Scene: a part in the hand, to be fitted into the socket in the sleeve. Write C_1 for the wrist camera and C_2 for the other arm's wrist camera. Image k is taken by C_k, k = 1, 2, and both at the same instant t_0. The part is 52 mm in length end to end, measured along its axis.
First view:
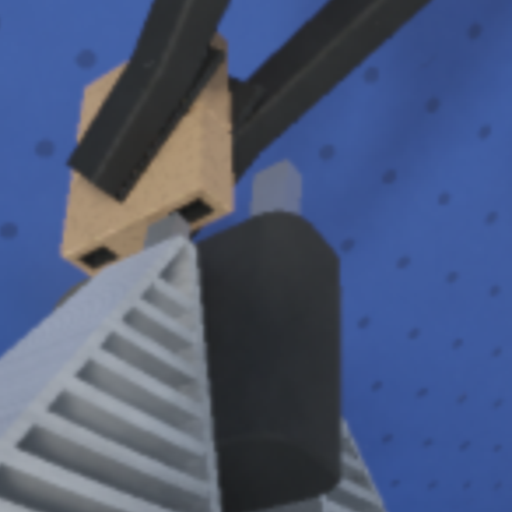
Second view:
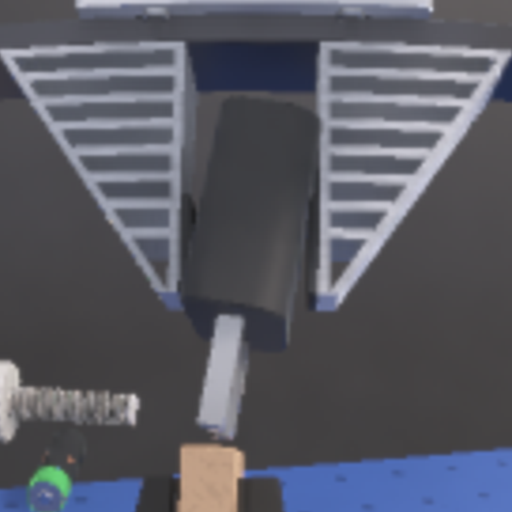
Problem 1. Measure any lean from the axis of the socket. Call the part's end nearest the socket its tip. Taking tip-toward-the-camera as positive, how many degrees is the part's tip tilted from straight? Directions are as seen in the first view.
-6 degrees
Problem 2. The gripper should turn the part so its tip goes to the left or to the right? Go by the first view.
So the tip goes to the left.
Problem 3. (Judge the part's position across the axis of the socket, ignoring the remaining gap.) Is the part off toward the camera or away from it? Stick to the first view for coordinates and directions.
toward
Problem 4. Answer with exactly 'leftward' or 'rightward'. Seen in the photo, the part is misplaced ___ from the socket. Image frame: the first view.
rightward
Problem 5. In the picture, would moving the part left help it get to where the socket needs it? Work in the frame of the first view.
Yes
